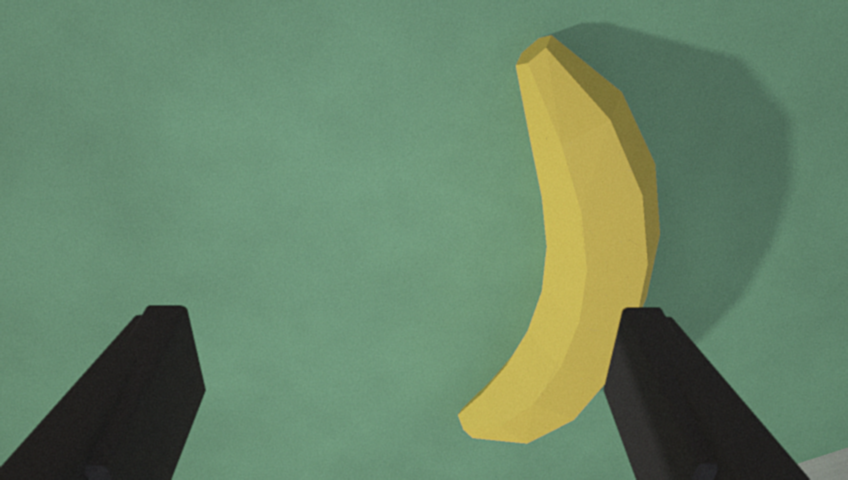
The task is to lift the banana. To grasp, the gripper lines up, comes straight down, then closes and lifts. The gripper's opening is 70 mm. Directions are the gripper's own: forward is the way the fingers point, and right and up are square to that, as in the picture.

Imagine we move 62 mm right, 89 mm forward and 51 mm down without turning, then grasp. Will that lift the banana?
Yes.

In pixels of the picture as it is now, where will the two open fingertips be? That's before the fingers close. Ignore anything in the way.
(486, 287) and (692, 288)

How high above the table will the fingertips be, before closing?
11 mm
